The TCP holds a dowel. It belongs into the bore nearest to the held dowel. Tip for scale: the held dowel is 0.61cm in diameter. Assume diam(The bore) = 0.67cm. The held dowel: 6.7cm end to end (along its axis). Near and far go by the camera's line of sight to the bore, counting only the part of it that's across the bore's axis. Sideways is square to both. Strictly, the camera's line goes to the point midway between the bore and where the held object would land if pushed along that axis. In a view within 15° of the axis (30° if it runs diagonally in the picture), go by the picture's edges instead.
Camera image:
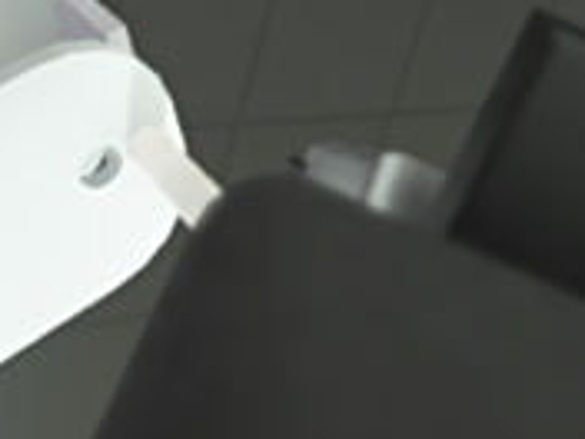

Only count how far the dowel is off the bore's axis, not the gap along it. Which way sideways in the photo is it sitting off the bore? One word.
right
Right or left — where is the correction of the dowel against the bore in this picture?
Left
